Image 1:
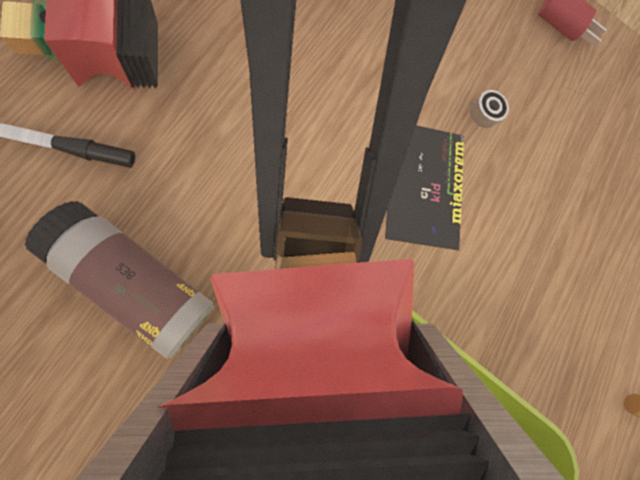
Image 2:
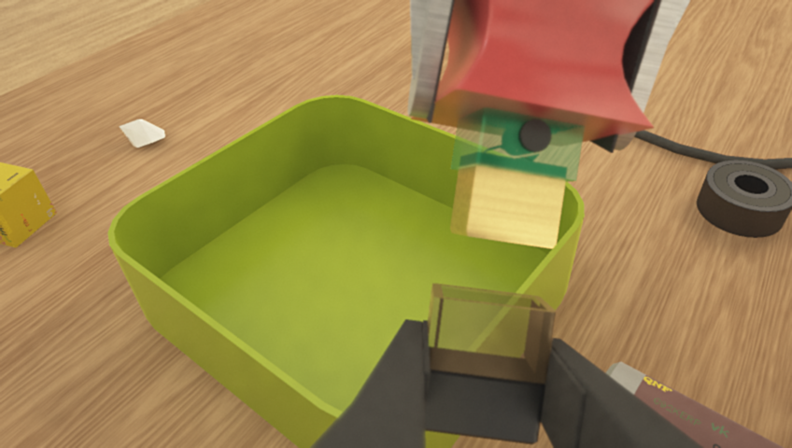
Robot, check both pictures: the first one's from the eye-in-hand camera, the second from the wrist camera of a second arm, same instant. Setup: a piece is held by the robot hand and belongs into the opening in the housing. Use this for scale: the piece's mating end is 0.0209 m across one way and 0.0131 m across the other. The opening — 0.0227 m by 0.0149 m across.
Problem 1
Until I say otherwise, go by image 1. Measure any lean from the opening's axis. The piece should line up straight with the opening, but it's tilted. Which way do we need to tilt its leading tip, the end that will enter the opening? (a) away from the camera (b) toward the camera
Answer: a
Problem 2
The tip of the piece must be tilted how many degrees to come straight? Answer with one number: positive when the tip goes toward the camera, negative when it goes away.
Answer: -3.1°
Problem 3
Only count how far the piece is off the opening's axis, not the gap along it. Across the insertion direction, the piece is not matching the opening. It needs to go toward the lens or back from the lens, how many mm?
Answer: Back from the lens, 4 mm.
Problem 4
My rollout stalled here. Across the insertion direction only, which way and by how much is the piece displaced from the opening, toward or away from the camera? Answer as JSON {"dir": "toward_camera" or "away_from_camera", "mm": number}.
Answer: {"dir": "toward_camera", "mm": 4}
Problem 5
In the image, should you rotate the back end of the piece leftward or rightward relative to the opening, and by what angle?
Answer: Rightward, 1.9°
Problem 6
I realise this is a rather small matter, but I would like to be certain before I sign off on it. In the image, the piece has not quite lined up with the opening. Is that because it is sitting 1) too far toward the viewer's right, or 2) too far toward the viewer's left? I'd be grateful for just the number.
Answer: 1
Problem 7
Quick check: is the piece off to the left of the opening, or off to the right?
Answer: It's off to the right.
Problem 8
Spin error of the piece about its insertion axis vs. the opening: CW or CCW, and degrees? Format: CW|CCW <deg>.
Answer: CCW 12.7
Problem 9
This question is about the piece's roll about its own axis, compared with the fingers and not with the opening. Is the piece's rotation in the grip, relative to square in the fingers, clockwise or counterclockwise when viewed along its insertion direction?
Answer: Counterclockwise
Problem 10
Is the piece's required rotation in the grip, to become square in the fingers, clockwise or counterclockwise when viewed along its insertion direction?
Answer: Clockwise
